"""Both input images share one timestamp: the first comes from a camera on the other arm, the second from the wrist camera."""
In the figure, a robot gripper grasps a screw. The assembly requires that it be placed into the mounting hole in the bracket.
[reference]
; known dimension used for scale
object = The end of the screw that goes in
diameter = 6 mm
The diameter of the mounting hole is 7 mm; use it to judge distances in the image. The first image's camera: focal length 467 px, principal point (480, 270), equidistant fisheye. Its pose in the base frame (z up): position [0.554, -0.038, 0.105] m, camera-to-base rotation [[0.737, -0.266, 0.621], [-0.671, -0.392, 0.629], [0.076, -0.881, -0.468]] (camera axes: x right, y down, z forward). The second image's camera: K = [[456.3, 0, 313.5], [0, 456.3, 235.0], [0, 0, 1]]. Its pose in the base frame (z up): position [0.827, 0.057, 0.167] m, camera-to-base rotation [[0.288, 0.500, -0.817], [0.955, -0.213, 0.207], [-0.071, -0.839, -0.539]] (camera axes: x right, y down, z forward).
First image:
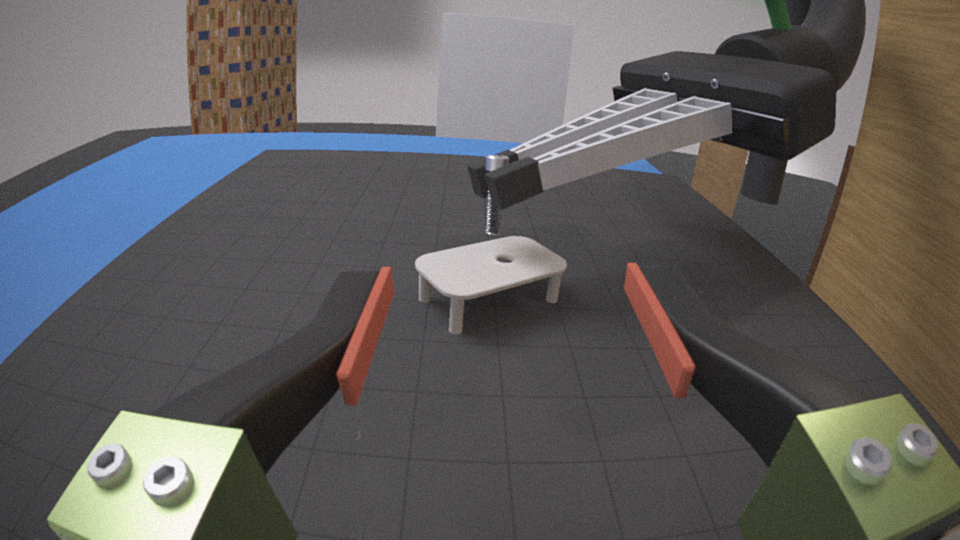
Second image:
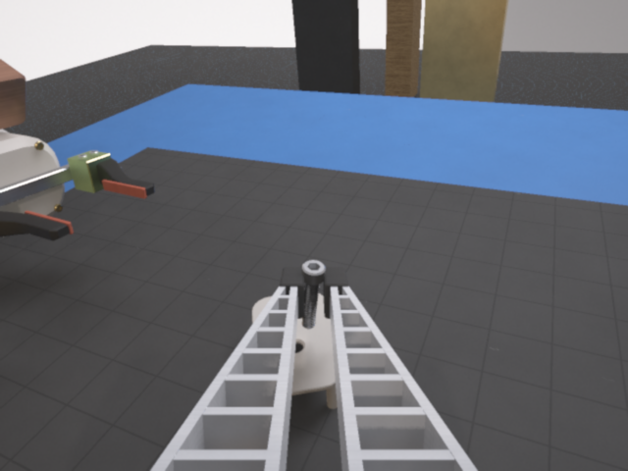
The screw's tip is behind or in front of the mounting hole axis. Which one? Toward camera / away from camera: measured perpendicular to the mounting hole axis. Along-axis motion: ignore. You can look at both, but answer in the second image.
behind
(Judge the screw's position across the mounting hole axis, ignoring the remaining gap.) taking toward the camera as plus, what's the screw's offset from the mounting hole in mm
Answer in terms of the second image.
-2.5 mm
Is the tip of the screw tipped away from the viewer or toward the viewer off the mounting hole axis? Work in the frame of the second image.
away
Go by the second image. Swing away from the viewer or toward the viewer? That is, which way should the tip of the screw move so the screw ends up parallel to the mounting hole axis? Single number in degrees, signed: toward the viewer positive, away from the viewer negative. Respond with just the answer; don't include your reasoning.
3.3
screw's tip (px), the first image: (493, 233)
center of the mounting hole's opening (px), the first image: (504, 258)
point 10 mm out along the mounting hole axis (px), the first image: (507, 236)
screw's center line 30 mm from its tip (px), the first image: (497, 161)
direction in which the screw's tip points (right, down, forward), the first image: [-0.05, 0.94, 0.33]
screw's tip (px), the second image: (308, 324)
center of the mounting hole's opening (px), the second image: (295, 345)
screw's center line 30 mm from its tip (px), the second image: (313, 271)
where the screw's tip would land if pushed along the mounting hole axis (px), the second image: (310, 339)
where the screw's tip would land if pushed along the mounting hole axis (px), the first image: (491, 253)
